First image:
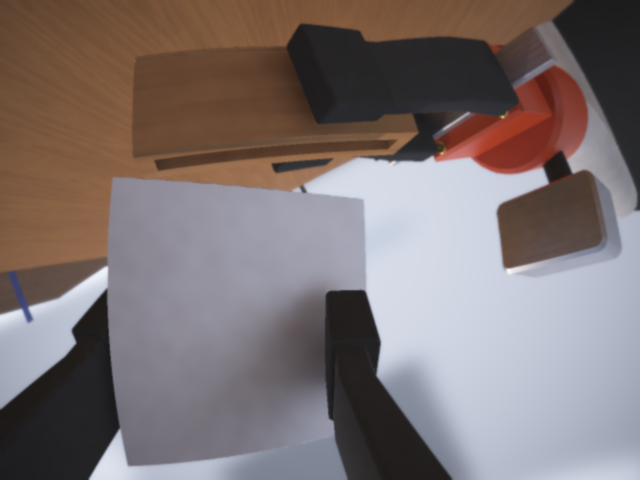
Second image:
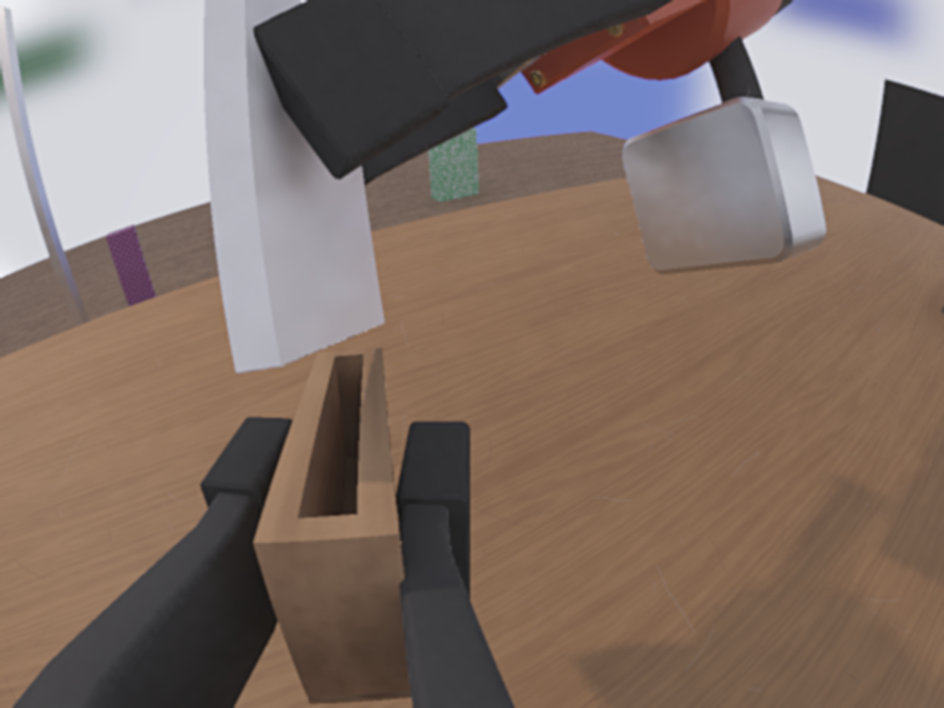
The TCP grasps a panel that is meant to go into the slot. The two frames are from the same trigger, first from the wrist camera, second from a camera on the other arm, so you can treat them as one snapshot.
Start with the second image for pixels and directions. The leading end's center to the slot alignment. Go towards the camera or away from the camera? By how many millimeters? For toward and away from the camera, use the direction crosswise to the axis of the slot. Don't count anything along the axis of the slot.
Towards, 10.5 mm

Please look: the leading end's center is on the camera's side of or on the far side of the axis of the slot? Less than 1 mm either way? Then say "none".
Far side

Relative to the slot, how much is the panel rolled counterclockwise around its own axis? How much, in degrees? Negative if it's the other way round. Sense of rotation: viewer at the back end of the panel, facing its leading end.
-11
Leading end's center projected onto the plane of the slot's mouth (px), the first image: (242, 156)
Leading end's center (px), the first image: (247, 190)
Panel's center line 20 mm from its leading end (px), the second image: (316, 230)
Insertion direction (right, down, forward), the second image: [0.03, 0.96, 0.27]
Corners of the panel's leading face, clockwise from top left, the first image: (112, 176), (364, 198), (351, 203), (115, 183)
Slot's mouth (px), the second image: (341, 407)
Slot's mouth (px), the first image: (284, 150)

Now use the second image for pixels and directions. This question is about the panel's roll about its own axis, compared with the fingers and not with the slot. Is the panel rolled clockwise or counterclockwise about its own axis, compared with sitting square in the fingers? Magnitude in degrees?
Clockwise, 27°

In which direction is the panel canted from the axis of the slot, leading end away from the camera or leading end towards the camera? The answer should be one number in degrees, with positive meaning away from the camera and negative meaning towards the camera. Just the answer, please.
-10

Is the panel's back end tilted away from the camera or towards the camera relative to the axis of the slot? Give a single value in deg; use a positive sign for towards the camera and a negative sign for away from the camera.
-10
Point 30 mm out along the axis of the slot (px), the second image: (324, 222)

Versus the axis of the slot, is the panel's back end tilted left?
Yes
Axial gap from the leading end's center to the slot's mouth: 8.9 mm
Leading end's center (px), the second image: (333, 340)
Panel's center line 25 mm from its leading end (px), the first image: (247, 295)
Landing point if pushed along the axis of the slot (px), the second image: (338, 387)
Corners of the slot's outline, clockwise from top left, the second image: (334, 356), (363, 353), (357, 514), (297, 518)
